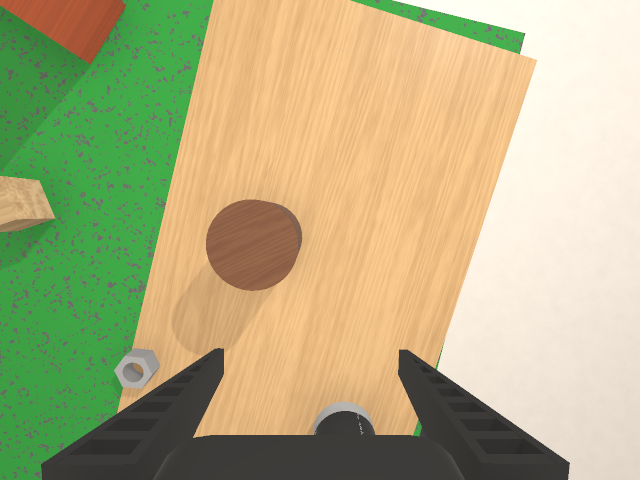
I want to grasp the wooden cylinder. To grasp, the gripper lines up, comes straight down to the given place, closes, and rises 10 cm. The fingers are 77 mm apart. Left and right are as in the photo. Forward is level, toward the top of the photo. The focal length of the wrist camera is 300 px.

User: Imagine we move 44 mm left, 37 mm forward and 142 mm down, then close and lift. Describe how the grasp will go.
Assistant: It's held firmly, and lifts cleanly.

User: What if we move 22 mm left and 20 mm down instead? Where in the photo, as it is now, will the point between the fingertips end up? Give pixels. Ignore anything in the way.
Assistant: [268, 342]

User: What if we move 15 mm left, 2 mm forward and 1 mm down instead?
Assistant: [276, 356]

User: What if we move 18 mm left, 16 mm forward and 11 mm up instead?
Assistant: [265, 337]

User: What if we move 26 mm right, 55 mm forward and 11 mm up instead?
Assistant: [379, 239]

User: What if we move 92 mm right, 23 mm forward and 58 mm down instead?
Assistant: [457, 279]

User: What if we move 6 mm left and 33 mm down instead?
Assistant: [301, 330]

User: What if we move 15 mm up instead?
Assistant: [311, 380]

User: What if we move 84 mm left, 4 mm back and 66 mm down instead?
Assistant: [184, 318]
